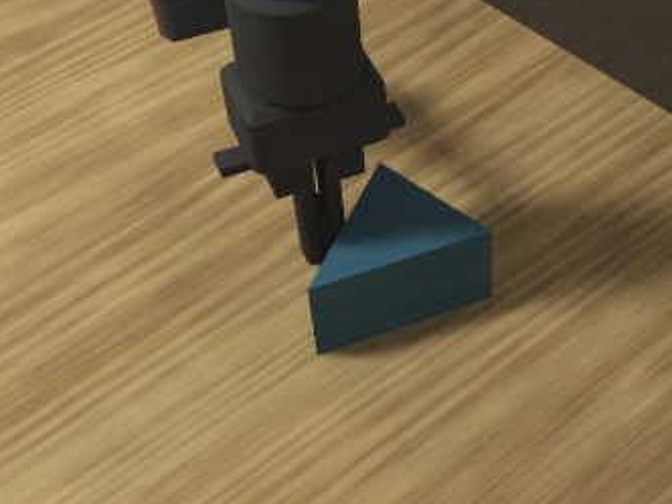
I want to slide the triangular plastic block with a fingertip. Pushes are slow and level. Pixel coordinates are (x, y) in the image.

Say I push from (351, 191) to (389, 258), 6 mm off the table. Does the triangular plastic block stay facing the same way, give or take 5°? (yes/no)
no
